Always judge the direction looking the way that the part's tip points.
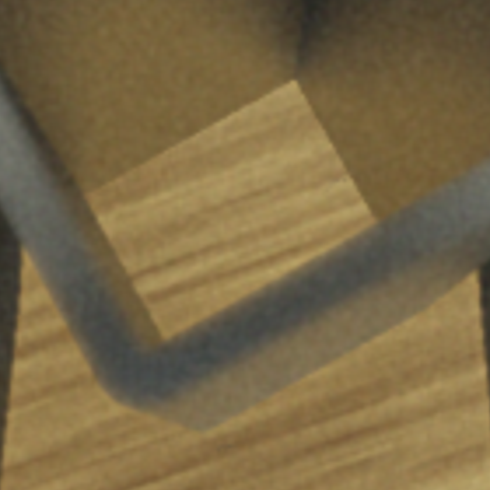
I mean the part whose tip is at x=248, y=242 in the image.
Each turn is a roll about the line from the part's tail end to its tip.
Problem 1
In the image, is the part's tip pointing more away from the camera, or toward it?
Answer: Away
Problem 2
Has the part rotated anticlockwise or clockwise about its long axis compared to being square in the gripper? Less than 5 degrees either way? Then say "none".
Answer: Anticlockwise
